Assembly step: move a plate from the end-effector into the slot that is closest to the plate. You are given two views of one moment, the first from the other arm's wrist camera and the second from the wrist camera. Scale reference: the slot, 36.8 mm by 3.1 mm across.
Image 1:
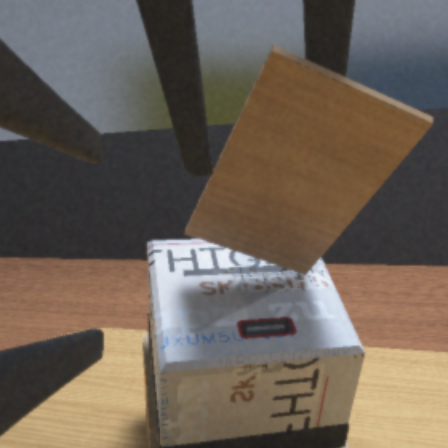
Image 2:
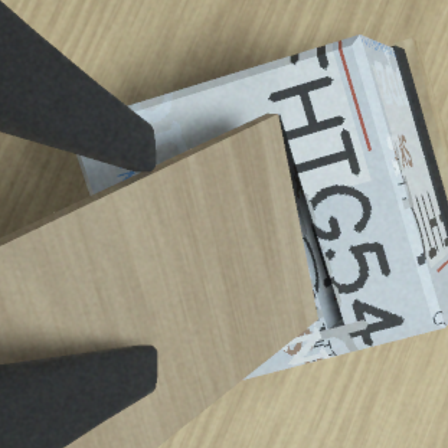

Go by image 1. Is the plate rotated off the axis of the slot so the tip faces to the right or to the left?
left
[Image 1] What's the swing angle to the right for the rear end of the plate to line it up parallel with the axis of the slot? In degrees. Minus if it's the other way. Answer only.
-16
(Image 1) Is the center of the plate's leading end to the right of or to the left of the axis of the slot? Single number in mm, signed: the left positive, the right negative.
1.0
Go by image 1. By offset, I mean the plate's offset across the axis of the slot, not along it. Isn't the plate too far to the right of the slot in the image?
No
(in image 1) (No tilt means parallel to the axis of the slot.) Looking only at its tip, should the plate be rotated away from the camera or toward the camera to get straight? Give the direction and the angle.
Toward the camera, 22°
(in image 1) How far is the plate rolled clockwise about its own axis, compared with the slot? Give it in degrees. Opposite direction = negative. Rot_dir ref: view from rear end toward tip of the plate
15
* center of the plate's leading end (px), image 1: (247, 252)
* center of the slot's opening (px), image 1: (249, 269)
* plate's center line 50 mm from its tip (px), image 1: (322, 136)
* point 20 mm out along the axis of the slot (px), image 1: (254, 209)
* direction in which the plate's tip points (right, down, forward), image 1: [-0.42, 0.48, 0.77]
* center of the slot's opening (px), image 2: (304, 223)
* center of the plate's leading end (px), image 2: (294, 221)
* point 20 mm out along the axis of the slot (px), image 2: (264, 236)
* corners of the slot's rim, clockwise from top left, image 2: (262, 119), (280, 113), (344, 325), (327, 329)
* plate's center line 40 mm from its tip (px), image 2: (110, 337)
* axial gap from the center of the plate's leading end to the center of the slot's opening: 5.7 mm
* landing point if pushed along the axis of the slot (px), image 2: (305, 217)
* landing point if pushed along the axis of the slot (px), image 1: (245, 269)
